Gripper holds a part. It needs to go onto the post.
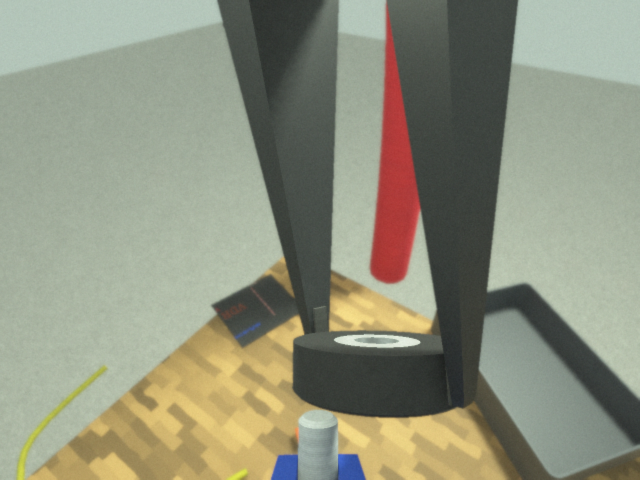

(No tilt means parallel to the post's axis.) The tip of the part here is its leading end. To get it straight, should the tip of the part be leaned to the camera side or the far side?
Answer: Lean it 2° to the far side.

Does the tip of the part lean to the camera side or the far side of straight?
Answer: It leans to the camera side, by 2°.

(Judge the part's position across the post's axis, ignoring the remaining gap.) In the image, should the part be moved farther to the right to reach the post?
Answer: No
